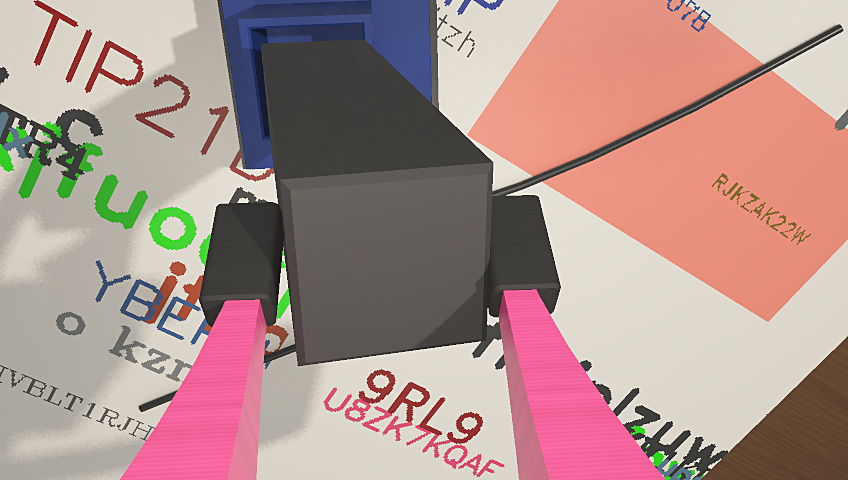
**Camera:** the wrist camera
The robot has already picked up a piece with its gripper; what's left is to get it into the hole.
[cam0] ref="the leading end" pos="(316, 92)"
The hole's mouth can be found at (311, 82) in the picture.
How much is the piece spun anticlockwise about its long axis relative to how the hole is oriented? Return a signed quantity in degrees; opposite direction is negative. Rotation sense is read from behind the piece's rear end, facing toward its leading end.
-1.6
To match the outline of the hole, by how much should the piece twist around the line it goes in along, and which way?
Anticlockwise, 1.6°.
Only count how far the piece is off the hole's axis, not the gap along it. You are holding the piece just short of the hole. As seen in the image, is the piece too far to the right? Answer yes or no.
Yes
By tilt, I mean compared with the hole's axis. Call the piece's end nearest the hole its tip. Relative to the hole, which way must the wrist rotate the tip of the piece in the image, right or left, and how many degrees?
Right, 9.4 degrees
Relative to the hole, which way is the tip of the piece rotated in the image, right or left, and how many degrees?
Left, 9.4 degrees
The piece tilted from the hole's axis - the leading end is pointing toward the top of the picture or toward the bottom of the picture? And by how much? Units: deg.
down, 1.1°
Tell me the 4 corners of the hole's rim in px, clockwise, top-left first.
(249, 29), (361, 24), (368, 132), (264, 137)
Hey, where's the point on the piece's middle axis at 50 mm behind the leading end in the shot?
(336, 138)
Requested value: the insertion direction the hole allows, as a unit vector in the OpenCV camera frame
[-0.07, -0.43, 0.90]
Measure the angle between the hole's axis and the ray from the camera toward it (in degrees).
13.8°
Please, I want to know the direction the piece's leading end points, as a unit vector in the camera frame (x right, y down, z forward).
[-0.23, -0.41, 0.88]
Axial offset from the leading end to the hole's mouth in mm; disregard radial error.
Can't tell exactly from nearly end-on: probably 4 to 27 mm. A side view would settle it.
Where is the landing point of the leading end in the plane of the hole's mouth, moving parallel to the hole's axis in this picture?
(319, 82)
